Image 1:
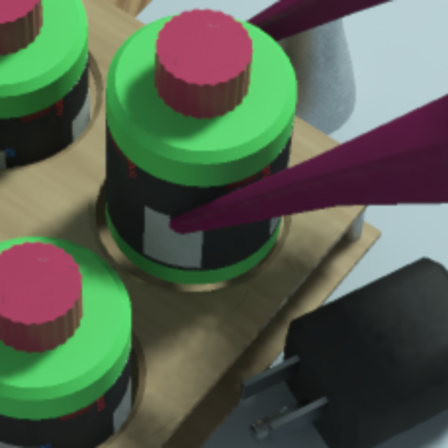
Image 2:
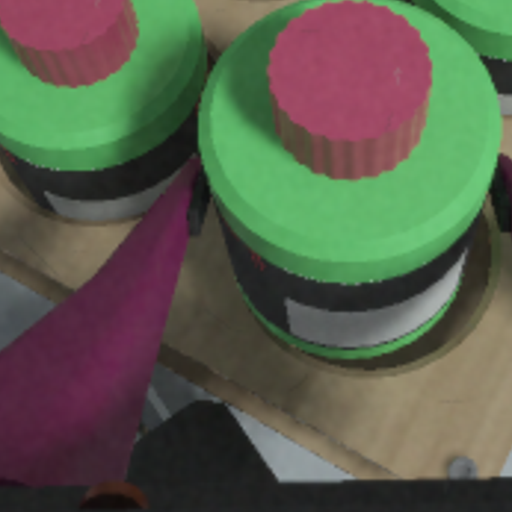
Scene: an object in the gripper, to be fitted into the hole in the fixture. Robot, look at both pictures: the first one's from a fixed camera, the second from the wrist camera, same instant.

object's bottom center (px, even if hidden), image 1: (193, 215)
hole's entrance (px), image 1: (190, 208)
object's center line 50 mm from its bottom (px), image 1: (201, 87)
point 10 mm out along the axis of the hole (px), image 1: (191, 185)
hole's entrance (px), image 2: (368, 243)
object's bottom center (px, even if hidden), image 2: (349, 245)
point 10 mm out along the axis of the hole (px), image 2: (368, 223)
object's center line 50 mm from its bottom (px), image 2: (350, 119)
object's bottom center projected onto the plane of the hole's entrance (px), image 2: (349, 250)
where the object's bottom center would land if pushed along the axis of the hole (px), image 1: (193, 221)
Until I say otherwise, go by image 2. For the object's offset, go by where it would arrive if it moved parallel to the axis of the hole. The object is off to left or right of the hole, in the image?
Left
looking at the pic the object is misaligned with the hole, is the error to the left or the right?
to the left
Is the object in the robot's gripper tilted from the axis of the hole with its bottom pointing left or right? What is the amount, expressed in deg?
0°
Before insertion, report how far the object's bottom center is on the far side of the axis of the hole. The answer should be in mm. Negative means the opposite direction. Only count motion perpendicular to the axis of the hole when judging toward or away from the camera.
-1.3
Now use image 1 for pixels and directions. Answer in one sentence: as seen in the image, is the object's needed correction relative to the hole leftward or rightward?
Its needed correction is leftward.
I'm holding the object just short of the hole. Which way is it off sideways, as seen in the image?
Right.
